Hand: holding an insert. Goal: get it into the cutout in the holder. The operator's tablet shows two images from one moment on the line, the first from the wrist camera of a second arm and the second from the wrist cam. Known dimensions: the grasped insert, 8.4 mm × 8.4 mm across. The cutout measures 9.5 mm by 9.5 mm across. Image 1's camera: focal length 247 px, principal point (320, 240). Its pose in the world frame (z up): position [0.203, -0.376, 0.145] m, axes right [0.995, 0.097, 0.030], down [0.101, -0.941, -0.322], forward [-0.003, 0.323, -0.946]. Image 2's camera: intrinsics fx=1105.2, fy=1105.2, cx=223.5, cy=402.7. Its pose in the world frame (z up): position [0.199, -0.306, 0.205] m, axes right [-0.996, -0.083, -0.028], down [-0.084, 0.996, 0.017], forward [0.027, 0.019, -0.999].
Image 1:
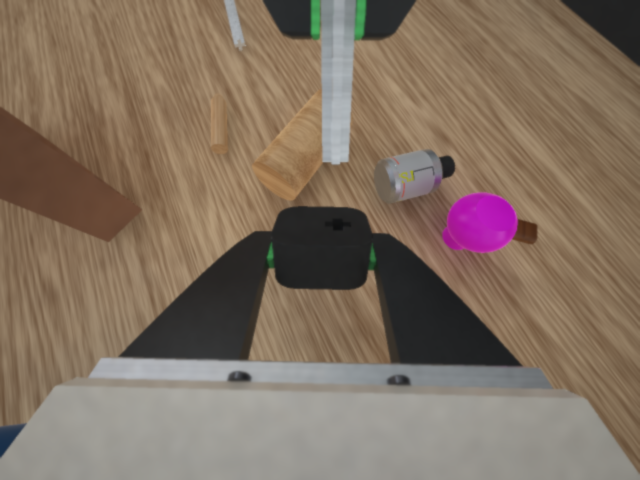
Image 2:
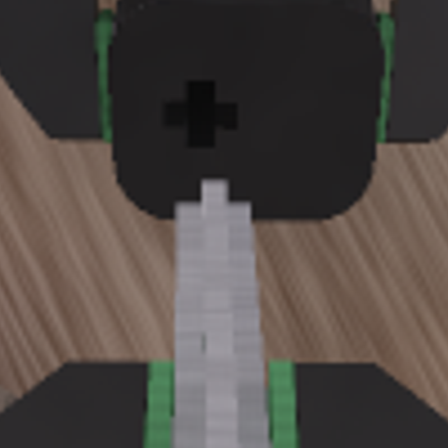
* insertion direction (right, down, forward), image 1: [-0.01, 0.86, 0.52]
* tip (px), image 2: (213, 213)
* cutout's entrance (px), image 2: (200, 115)
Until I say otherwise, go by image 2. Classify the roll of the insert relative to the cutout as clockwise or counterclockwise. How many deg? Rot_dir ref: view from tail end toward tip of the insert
0°
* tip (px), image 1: (335, 160)
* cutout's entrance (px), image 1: (337, 224)
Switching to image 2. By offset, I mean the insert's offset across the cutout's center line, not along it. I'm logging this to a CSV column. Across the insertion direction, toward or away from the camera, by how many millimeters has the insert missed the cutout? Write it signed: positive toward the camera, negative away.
-1.0
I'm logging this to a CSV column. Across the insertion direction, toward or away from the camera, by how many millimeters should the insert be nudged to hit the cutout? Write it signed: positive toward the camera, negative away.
1.0
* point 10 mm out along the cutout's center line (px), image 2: (199, 152)
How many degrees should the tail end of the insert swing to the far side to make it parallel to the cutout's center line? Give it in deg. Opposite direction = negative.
1
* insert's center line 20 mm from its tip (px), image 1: (336, 89)
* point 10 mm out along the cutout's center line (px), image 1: (339, 198)
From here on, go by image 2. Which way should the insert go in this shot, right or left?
It should go left.
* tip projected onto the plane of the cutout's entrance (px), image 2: (215, 122)
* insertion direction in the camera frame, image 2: [0.00, -0.66, 0.75]
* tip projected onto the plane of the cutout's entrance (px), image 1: (332, 222)
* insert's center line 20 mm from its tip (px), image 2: (217, 312)
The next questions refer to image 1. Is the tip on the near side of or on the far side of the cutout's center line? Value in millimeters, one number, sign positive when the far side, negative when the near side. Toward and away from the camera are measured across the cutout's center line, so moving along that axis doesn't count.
0.9
